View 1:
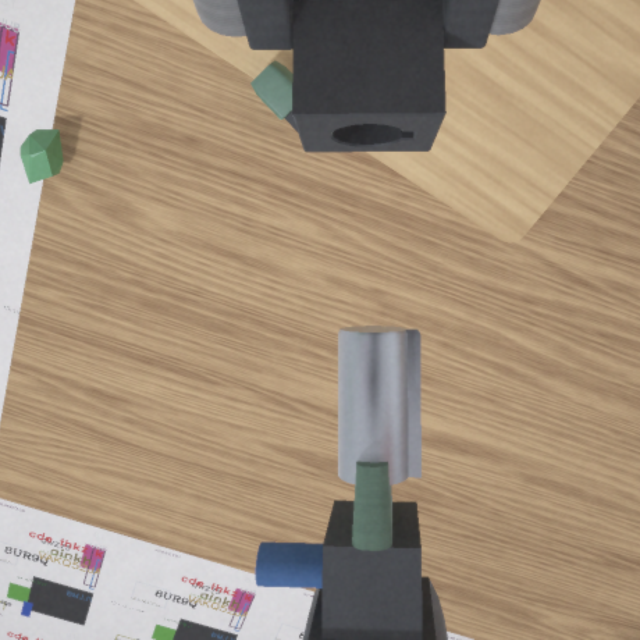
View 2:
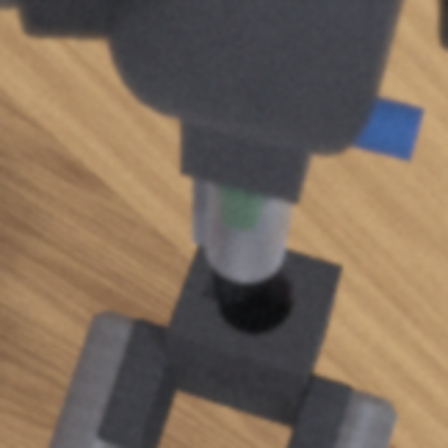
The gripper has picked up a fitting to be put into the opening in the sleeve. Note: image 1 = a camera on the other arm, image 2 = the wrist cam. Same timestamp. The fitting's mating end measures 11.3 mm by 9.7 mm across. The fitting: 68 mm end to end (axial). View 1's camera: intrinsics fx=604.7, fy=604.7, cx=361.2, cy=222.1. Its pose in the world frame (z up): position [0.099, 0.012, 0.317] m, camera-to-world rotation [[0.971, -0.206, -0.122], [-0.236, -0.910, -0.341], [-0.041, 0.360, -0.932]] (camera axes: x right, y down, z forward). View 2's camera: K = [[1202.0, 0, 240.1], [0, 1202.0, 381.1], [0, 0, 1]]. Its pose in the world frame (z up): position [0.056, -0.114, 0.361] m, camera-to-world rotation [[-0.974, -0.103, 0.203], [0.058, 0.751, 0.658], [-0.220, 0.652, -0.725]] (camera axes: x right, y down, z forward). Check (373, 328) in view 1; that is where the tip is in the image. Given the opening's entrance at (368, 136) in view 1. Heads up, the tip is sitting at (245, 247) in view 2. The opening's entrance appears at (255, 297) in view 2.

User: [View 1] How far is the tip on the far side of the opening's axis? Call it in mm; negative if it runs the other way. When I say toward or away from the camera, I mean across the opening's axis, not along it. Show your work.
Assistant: View 1: tip at (373, 328), opening at (368, 136)
View 2: tip at (245, 247), opening at (255, 297)
Let g be the gap along the axis, d the offset away from view 1's camera, and s the offset to the right in view 1
s ≈ 0.4 mm
In view 1 it looks 26.3 mm out along the axis: 0.95 g + 0.3 d = 26.3
In view 2 it looks 6.0 mm out along the axis: 0.36 g + 0.91 d + 0.22 s = 6.0
Solving: g = 29.3 mm, d = -5.1 mm
=> -5.1
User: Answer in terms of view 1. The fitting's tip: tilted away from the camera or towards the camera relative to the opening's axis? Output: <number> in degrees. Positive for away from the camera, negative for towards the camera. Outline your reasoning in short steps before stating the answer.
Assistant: If it were straight, the fitting would be seen about 91° from end-on
It's seen about 96° from end-on
Its tail end leans 96 - 91 = 5° away from the camera, so its tip points towards the camera
=> -5
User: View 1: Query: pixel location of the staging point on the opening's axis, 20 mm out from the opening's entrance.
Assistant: (369, 266)
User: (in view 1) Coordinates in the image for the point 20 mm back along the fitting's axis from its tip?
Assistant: (373, 478)
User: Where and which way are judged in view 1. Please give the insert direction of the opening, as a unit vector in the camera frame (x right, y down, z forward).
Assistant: [-0.01, -0.99, 0.16]
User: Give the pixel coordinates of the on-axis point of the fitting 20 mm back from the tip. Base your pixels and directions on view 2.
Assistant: (254, 159)
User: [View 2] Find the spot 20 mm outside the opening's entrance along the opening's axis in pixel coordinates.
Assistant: (258, 243)
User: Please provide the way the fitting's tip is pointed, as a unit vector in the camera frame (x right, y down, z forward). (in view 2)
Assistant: [-0.05, 0.36, 0.93]
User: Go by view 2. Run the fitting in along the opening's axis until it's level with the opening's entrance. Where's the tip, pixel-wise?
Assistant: (242, 327)
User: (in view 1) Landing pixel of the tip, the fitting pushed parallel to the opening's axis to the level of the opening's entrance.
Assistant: (370, 126)
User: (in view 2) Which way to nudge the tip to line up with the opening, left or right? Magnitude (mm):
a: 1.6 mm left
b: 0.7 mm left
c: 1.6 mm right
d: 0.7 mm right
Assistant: c
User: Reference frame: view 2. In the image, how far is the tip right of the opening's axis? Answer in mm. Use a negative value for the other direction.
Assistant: -1.6
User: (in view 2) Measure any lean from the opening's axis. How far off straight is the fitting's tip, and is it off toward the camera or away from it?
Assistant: 5°, toward the camera
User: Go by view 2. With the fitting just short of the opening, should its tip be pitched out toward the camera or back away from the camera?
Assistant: Back away from the camera
